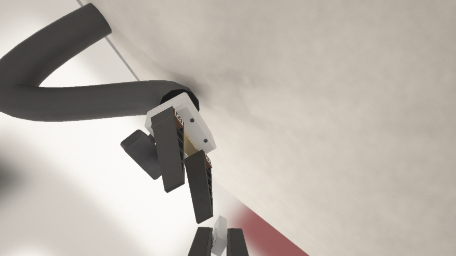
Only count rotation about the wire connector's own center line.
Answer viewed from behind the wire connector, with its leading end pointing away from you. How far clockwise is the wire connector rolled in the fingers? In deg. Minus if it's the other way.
27

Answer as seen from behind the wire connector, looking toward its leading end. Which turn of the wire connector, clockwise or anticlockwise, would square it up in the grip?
anticlockwise

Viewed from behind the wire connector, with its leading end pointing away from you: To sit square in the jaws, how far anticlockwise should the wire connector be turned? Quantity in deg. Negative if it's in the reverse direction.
27
